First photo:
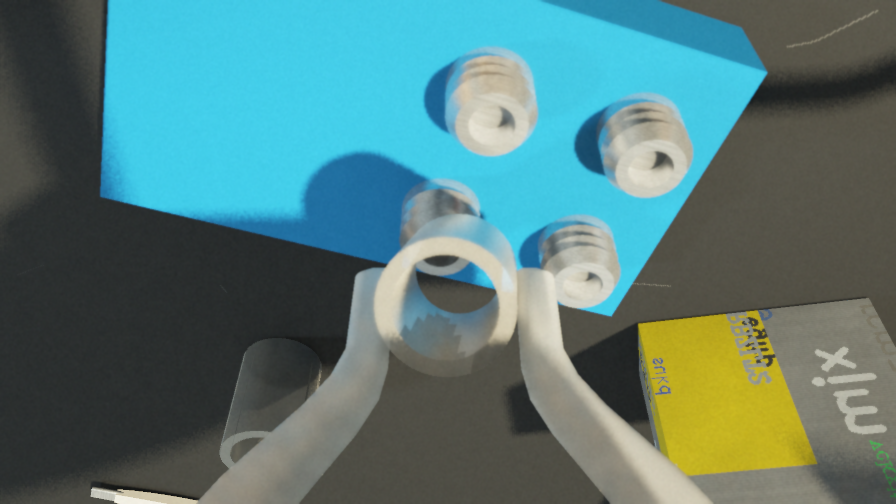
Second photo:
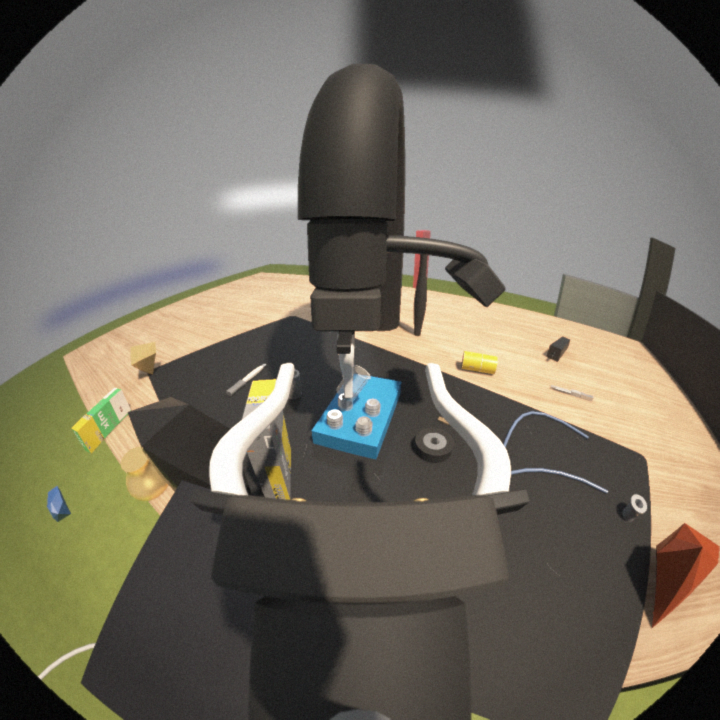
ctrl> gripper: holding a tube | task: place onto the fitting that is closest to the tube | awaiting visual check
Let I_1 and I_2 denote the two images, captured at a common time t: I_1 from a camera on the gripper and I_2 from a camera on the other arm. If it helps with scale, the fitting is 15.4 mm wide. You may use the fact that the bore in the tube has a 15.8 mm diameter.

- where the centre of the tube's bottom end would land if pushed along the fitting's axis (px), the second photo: [345, 398]
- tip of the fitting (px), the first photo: [440, 251]

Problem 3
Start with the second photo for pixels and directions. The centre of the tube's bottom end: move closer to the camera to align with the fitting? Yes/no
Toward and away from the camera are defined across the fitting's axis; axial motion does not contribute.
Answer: no

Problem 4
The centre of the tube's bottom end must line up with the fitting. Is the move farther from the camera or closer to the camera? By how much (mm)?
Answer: farther, 3.5 mm
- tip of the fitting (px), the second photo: [345, 396]
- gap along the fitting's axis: 5.5 mm
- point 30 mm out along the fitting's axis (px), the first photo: [437, 376]
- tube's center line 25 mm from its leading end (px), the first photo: [447, 301]
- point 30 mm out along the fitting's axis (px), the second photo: [344, 371]

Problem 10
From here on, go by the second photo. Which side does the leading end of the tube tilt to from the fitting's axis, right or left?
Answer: left

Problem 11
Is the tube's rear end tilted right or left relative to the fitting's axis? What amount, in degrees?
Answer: right, 32 deg
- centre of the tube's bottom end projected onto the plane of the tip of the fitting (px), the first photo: [459, 250]
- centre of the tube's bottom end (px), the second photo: [345, 394]
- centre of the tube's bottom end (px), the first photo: [459, 271]

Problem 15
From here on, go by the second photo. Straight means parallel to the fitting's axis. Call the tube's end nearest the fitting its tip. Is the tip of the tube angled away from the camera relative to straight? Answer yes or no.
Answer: no
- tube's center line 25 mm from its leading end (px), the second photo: [358, 375]

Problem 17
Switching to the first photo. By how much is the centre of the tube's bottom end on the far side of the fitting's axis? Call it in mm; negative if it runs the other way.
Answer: -0.2
